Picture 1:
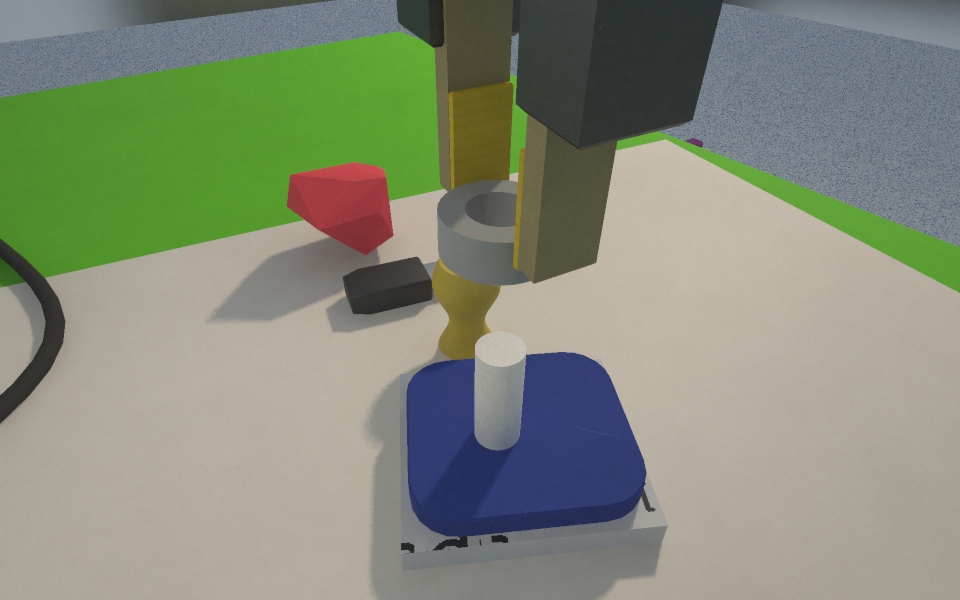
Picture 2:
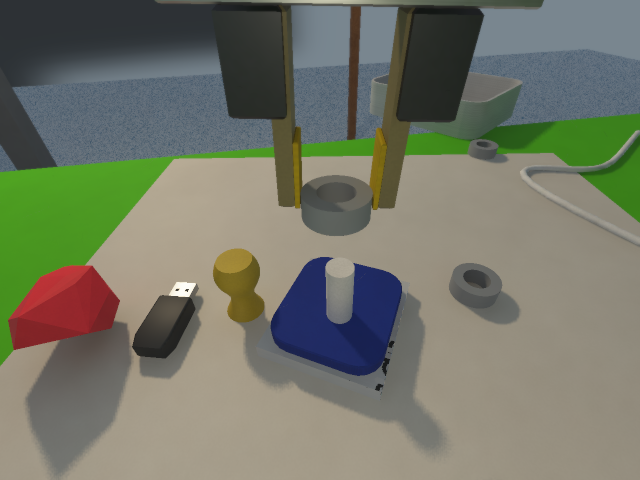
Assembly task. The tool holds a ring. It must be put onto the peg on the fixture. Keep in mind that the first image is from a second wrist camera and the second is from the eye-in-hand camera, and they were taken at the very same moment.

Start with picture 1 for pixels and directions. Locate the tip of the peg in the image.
[500, 348]
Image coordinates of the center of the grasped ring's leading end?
[497, 250]
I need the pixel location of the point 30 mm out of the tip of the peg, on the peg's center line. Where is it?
[505, 236]
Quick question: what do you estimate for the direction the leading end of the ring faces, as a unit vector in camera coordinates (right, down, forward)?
[-0.03, 0.79, 0.62]
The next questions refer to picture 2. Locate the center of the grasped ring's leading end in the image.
[335, 215]
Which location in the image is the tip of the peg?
[340, 267]
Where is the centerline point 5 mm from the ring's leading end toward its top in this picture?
[336, 203]
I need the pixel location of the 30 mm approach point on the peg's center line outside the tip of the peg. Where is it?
[341, 205]
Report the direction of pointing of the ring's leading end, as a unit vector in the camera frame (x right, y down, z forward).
[0.01, 0.78, 0.62]
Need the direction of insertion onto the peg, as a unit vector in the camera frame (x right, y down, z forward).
[0.03, 0.78, 0.63]
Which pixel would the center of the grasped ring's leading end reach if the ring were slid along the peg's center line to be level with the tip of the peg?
[335, 268]
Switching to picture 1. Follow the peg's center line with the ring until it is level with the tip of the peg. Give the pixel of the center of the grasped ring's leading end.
[494, 344]
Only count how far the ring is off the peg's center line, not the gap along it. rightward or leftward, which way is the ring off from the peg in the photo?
leftward
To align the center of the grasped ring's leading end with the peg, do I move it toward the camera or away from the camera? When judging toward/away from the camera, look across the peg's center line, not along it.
toward
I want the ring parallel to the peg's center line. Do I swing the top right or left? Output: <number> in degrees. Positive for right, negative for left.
-1
